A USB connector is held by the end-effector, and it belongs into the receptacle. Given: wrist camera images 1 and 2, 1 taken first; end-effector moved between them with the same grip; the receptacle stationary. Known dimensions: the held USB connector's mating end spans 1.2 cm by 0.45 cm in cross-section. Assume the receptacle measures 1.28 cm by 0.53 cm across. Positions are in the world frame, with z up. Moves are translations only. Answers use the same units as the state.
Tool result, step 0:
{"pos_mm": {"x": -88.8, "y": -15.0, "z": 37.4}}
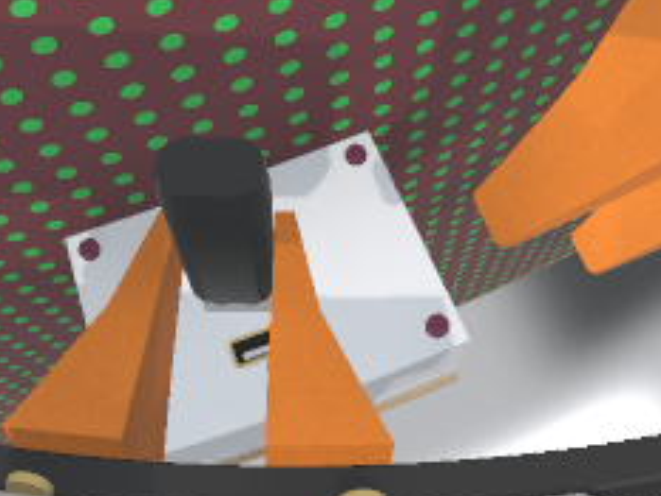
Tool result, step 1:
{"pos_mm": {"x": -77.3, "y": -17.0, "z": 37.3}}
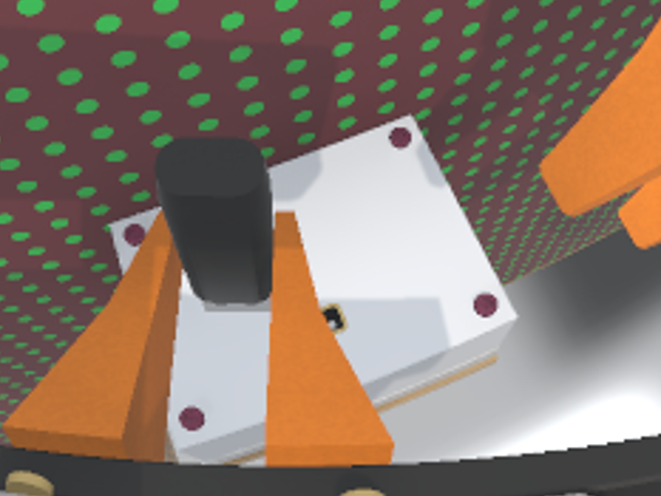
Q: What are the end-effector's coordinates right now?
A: {"x": -77.3, "y": -17.0, "z": 37.3}
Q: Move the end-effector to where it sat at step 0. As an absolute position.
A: {"x": -88.8, "y": -15.0, "z": 37.4}
